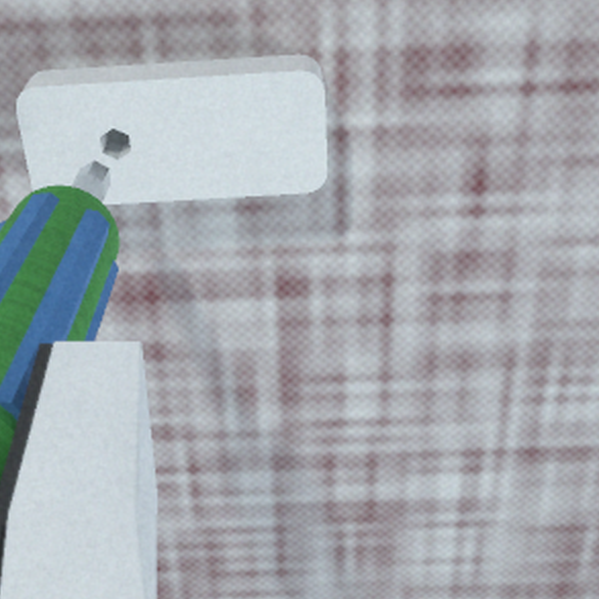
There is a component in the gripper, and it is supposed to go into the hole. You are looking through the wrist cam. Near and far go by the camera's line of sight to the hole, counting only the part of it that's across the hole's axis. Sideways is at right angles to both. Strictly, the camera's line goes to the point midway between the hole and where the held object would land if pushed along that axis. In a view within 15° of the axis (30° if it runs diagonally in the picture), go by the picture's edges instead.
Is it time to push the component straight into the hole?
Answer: No. Tilt the component's rear end 2° right and 6° farther from the camera, pivoting on its tip. Turn it 4° counterclockwise, as seen from its rear end. Shift the component 1.6 mm right and 3.7 mm closer to the camera. Then guide it straight in.
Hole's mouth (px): (115, 144)
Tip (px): (95, 175)
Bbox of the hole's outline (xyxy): [100, 129, 131, 159]
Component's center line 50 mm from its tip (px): (47, 271)
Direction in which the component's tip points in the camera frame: [-0.01, -0.44, 0.90]
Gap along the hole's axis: 9.7 mm
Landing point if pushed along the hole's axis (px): (102, 157)
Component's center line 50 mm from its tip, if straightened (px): (48, 302)
